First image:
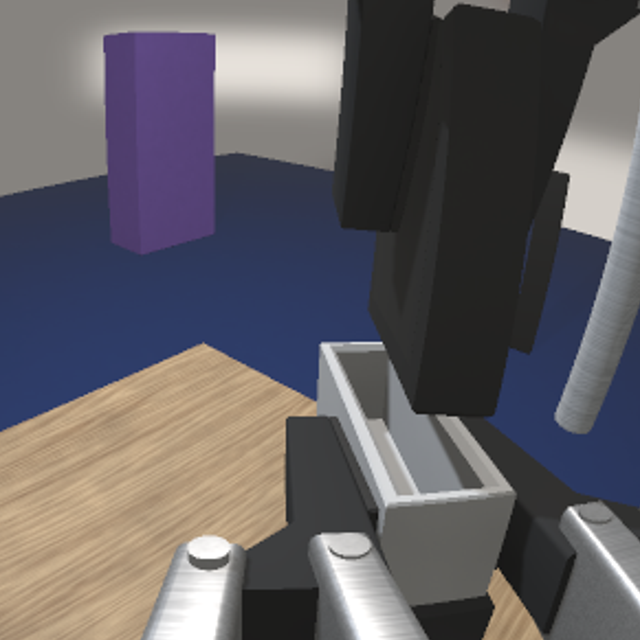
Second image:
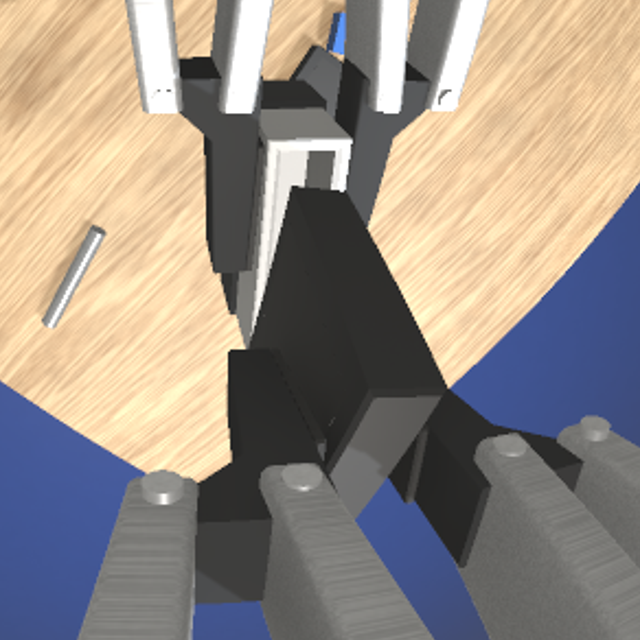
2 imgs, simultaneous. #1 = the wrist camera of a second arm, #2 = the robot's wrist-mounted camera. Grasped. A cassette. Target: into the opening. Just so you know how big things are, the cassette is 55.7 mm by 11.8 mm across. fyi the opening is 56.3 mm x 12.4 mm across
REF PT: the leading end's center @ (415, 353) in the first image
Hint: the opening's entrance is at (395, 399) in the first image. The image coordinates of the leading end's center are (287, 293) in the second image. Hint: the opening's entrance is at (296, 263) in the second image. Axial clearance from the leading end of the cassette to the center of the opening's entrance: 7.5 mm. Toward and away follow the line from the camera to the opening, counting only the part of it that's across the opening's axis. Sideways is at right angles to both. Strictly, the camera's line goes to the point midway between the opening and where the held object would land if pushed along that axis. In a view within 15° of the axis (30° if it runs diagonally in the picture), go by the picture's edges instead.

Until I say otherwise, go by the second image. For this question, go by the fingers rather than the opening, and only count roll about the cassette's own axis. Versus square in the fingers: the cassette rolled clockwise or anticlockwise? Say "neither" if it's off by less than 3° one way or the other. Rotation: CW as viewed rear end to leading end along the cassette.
clockwise
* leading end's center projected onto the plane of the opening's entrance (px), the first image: (411, 391)
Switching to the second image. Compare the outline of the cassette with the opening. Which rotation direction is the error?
Clockwise
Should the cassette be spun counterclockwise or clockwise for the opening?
Counterclockwise
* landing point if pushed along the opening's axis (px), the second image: (279, 274)
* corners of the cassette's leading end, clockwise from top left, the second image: (293, 187), (340, 192), (281, 374), (242, 373)
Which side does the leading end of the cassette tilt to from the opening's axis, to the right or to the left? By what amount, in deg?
right, 4°
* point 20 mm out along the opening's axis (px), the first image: (405, 289)
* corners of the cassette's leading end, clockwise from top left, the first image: (371, 314), (414, 318), (486, 418), (415, 413)
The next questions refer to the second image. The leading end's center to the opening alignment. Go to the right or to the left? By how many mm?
right, 5 mm
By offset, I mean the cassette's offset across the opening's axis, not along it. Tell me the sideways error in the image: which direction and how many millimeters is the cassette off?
Left, 5 mm
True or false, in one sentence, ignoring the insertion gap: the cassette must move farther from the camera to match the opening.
False, it must not move farther from the camera.
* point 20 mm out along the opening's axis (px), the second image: (322, 318)
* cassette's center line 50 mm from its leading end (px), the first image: (445, 71)
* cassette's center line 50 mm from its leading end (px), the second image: (336, 486)
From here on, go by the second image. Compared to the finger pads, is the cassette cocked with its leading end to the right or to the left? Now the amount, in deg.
0°
